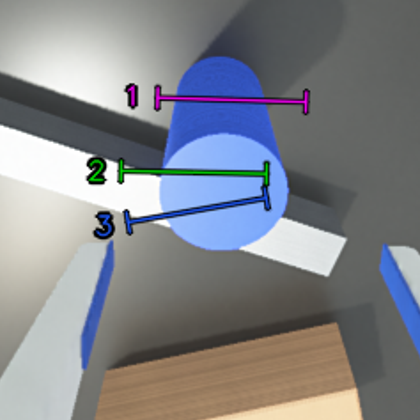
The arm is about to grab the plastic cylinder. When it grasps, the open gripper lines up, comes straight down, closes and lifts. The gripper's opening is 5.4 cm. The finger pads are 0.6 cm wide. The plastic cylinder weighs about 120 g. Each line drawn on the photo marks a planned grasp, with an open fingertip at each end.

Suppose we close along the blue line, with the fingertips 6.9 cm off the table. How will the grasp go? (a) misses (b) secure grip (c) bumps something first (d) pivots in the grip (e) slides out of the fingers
c
